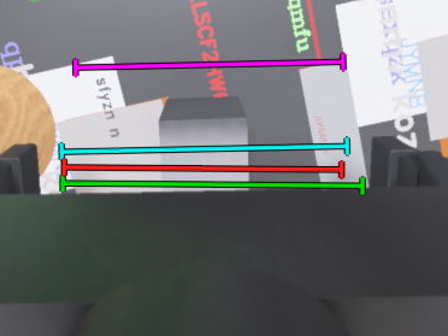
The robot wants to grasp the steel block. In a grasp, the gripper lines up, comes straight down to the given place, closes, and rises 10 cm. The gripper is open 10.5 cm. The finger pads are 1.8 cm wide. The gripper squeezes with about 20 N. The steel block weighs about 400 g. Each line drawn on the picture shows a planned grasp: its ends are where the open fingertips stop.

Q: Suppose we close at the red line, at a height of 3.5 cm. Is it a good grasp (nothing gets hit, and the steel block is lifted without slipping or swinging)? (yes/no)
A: yes
